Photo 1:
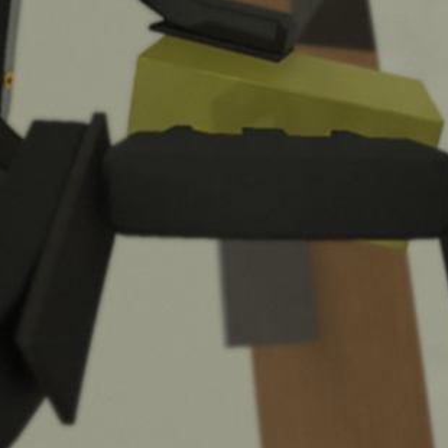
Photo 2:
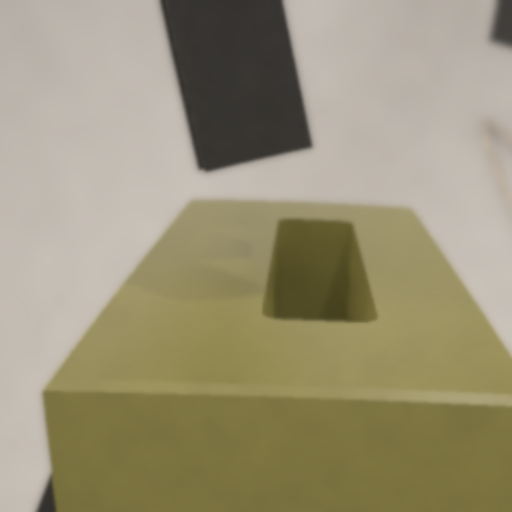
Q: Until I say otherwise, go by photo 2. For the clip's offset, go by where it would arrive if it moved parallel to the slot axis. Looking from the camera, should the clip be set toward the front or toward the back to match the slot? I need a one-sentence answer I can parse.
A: It should be set toward the back.
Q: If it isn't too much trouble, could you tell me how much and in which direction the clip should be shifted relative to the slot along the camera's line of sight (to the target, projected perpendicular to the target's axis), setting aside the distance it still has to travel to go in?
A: 2.7 mm away from the camera
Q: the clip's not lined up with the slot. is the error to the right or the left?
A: to the left
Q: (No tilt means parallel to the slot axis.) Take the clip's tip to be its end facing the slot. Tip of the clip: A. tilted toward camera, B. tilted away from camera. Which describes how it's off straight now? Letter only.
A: A
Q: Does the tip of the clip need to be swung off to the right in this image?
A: No.
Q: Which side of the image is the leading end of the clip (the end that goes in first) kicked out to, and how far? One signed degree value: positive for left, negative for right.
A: -15°
